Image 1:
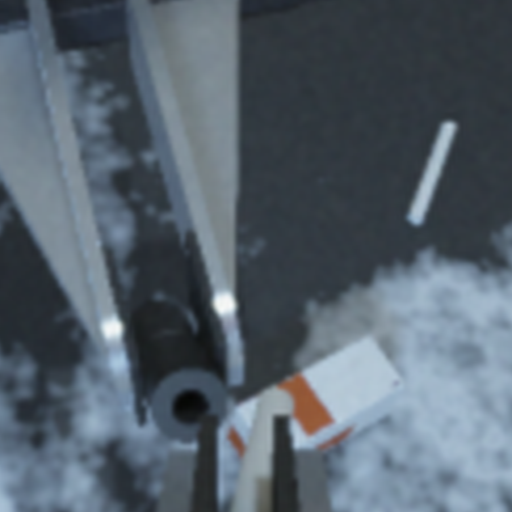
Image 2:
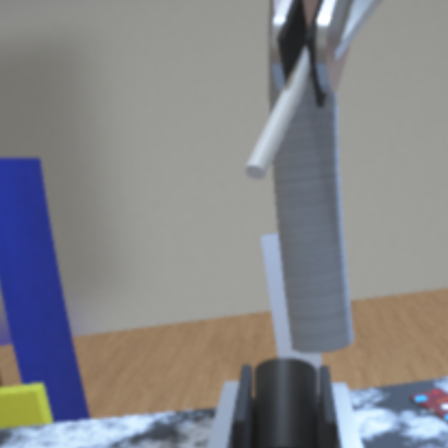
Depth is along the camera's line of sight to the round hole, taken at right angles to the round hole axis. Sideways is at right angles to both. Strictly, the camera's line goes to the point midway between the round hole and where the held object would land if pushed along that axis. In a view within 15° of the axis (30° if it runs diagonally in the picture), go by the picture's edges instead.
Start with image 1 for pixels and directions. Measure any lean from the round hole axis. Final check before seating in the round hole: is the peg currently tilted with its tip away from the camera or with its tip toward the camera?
It is tilted with its tip 7° away from the camera.
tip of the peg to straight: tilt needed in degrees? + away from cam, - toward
-7°
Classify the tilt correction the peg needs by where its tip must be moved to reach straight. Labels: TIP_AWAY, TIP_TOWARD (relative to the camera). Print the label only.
TIP_TOWARD
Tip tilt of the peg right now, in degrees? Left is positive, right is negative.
-15°
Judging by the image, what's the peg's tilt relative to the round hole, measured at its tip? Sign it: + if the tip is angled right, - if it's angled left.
15°
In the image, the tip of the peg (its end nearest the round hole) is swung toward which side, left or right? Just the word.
right
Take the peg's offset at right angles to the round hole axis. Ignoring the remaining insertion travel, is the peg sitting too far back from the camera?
No.
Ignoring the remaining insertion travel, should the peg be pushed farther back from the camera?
Yes.
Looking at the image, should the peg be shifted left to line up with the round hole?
Yes
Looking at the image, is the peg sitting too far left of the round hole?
No
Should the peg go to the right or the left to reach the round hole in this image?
The left
